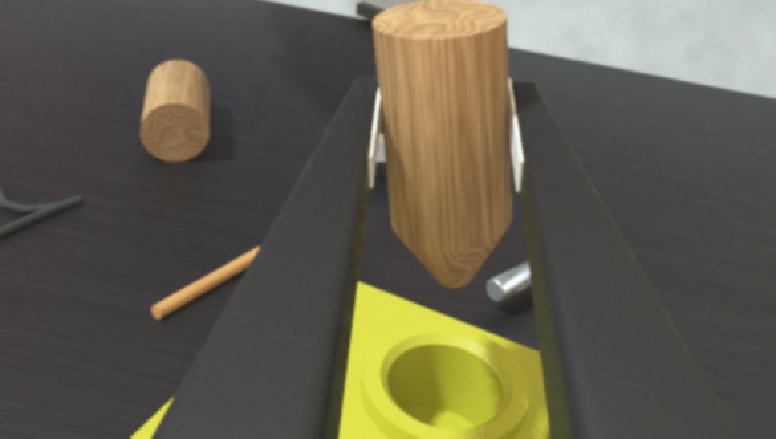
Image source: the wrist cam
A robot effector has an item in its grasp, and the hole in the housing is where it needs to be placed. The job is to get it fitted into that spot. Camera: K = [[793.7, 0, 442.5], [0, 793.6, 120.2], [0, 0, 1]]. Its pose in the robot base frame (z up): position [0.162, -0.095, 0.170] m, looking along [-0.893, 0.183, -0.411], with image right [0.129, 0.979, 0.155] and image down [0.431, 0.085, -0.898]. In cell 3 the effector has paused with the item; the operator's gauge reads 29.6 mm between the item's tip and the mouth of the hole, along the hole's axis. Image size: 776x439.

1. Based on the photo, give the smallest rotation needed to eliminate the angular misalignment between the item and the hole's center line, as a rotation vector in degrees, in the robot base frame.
[-12, 2, 0]
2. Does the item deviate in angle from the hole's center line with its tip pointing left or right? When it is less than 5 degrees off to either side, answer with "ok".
right
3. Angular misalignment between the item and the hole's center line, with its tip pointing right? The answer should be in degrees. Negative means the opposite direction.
12
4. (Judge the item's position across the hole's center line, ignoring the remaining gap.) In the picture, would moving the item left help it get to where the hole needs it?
No
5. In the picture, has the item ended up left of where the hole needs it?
Yes
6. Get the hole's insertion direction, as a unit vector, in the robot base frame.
[0.00, 0.00, -1.00]
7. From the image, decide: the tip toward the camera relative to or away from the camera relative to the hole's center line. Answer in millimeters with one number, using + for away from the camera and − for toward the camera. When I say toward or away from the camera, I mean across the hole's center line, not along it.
1
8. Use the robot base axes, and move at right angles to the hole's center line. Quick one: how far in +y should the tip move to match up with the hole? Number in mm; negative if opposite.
3
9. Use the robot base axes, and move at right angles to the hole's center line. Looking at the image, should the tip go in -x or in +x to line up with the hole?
+x
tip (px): [454, 277]
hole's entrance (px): [446, 378]
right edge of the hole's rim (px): [504, 390]
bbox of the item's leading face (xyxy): [437, 267, 472, 287]
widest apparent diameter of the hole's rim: 118 px
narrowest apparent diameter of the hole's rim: 82 px
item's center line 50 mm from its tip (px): [443, 78]
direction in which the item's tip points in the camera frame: [0.05, 0.91, 0.41]
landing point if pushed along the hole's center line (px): [435, 374]
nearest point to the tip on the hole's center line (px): [466, 281]
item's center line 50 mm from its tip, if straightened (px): [493, 81]
